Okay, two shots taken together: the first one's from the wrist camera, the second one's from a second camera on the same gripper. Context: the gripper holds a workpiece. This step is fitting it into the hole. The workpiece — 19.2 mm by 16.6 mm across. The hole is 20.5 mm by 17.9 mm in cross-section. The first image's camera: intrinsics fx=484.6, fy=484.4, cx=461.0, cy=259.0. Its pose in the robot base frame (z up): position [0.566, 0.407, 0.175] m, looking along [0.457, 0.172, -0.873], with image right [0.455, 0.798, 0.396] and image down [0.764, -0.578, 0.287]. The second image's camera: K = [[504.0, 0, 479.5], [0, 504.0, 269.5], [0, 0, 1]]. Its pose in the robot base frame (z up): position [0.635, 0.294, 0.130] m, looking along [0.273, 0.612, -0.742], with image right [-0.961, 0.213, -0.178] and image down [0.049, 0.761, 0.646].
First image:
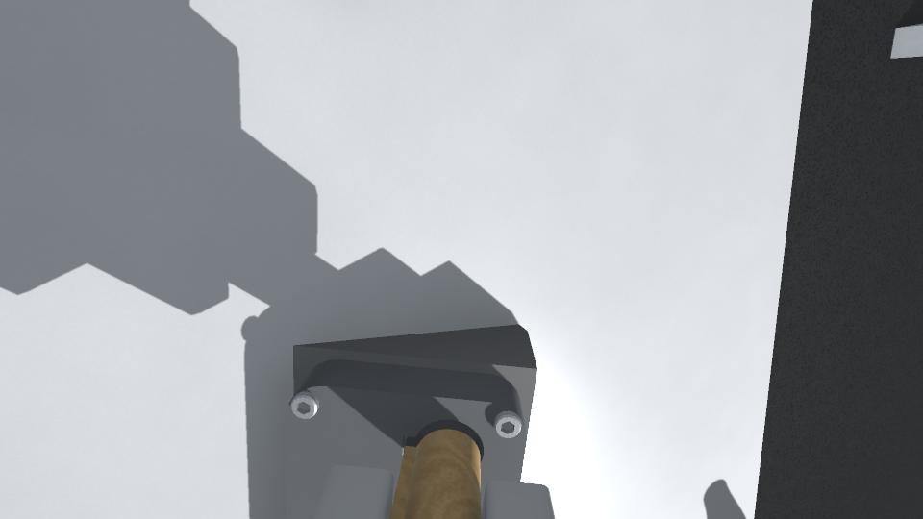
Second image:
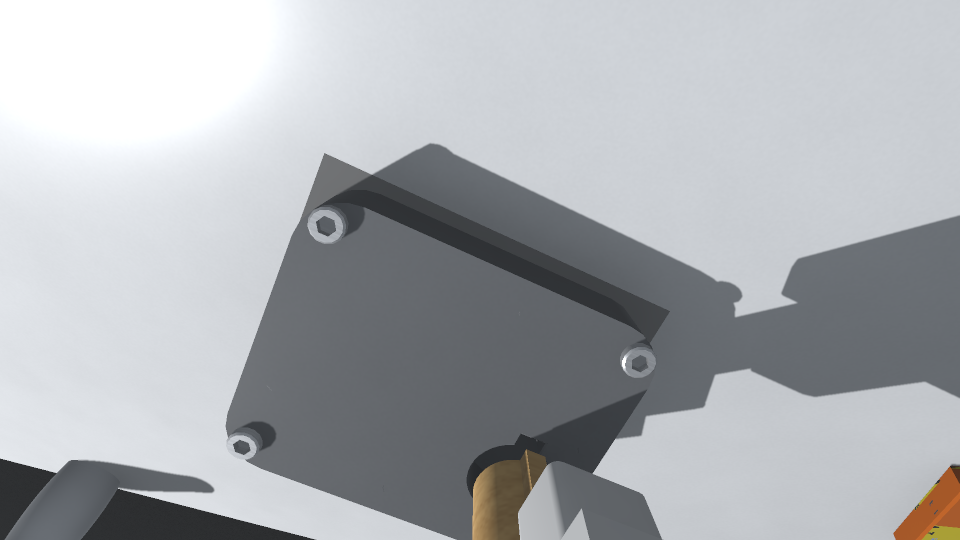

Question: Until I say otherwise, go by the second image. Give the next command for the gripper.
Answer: It's lined up and straight, so slide it straight in.
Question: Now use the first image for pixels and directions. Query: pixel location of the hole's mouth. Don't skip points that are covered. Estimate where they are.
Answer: (448, 450)
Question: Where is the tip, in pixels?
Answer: (447, 457)
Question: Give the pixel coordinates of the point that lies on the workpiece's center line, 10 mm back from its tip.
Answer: (445, 485)
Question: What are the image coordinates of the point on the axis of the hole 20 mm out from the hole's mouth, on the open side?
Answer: (443, 509)
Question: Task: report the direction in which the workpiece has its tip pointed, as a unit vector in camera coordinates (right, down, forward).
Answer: [0.03, -0.27, 0.96]
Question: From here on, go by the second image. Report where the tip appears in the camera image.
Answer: (512, 492)
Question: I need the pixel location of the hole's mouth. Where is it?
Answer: (509, 480)
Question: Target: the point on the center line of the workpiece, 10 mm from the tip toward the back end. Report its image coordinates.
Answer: (515, 530)
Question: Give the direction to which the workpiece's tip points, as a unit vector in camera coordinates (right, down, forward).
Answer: [0.00, -0.31, 0.95]
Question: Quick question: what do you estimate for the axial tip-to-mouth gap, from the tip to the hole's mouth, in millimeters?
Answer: 3.3
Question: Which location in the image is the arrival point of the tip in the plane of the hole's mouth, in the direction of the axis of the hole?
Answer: (511, 481)
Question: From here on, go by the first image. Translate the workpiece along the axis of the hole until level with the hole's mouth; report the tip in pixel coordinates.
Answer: (448, 449)
